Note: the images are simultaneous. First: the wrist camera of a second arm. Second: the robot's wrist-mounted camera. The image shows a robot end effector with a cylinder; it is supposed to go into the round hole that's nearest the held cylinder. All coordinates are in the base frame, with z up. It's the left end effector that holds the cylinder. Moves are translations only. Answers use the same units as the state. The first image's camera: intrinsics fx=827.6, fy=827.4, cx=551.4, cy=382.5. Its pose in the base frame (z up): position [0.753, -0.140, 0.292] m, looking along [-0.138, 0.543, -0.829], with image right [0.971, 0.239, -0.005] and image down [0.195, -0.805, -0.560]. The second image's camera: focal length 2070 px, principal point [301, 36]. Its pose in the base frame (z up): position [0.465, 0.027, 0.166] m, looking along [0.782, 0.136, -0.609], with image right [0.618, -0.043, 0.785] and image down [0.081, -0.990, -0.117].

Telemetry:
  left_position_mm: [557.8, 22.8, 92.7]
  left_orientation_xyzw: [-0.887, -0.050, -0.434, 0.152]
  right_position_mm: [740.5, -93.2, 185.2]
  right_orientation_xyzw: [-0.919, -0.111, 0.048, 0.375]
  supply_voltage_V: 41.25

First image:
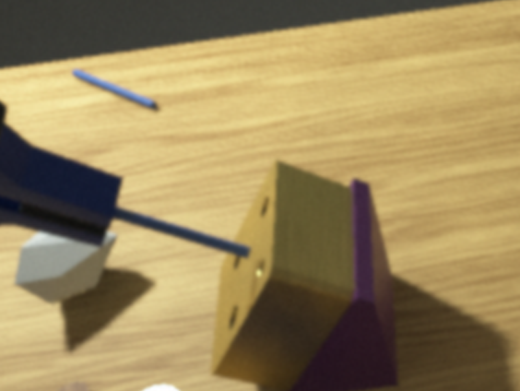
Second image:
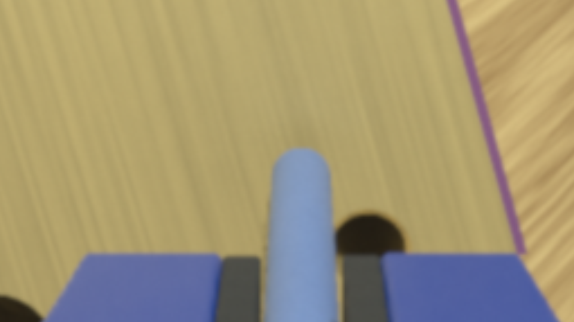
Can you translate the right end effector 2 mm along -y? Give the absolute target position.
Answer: [740.5, -95.2, 185.2]
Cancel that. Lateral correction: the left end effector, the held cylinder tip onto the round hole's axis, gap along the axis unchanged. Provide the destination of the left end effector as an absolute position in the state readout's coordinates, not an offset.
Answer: [562.7, 15.7, 95.3]
